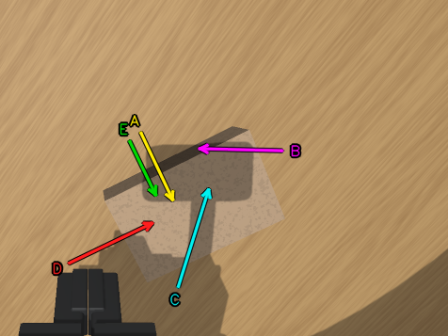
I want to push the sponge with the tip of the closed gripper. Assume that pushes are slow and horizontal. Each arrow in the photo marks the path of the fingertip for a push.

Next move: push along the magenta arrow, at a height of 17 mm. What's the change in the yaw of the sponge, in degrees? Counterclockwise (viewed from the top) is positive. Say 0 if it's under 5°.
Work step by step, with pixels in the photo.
The push goes from [282, 150] to [199, 148].
In the photo, it goes mostly left.
The center of mass is at [190, 203].
The push's line passes above the center of mass.
Pushing left, above the center of mass, turns it counterclockwise.
Answer: 30
